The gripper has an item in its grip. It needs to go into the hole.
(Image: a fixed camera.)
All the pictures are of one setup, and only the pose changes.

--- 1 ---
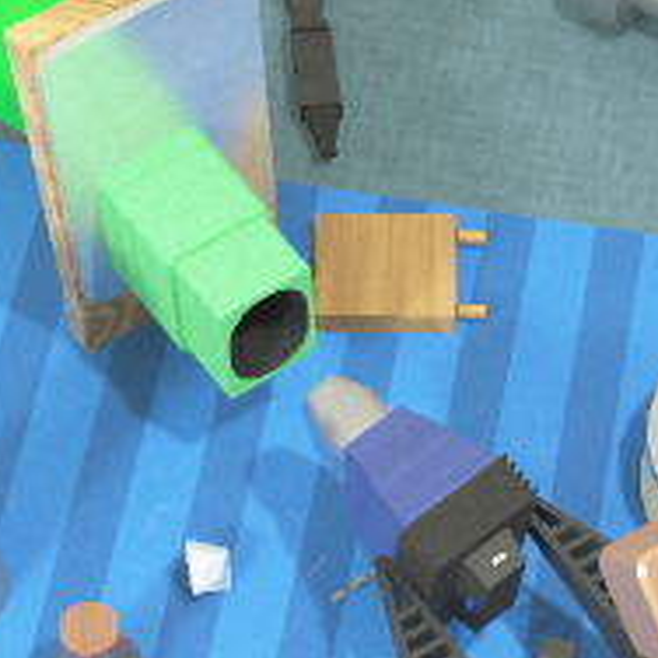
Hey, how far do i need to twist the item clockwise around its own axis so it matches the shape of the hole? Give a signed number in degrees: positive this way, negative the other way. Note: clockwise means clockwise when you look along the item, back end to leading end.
0.8
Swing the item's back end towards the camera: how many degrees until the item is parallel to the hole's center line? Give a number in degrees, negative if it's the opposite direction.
9.8
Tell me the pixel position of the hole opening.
[269, 334]
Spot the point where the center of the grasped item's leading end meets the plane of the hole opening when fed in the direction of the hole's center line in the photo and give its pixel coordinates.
[276, 343]

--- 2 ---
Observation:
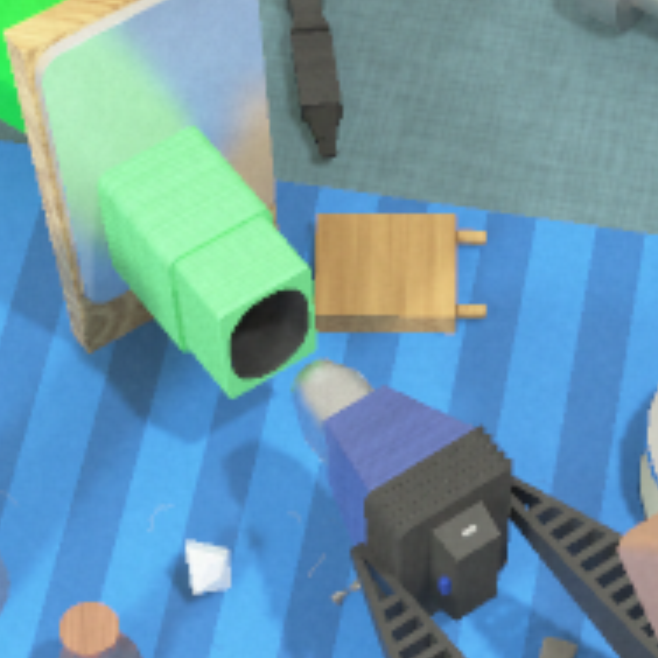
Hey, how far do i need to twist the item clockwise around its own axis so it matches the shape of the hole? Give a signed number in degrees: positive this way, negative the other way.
0.0
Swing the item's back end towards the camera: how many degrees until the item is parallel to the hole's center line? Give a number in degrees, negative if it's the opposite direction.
0.0
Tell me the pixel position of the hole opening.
[269, 334]
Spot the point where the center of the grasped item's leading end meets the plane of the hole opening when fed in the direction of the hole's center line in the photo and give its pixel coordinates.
[269, 332]

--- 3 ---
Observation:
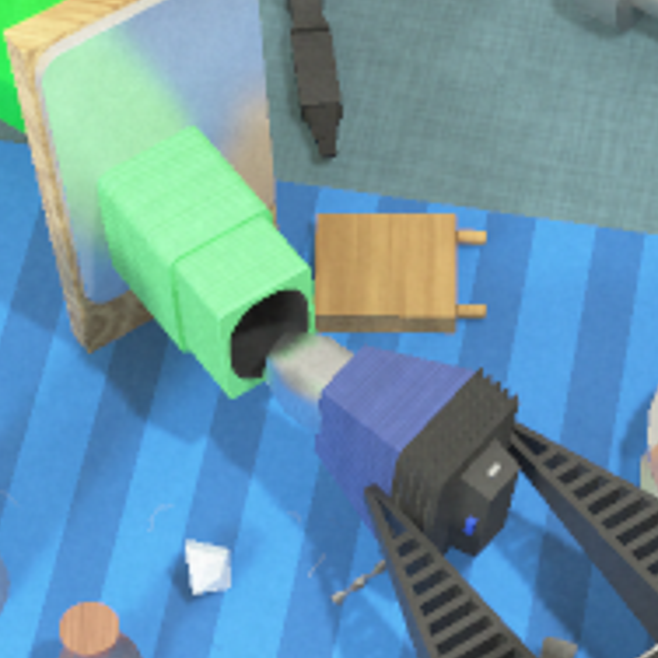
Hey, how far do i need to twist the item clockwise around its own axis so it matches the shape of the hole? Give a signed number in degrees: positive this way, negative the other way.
-2.9
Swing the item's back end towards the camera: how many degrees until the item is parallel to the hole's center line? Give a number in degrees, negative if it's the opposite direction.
11.4
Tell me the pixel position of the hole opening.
[269, 334]
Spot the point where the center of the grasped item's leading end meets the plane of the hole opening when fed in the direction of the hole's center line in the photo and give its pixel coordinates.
[271, 345]
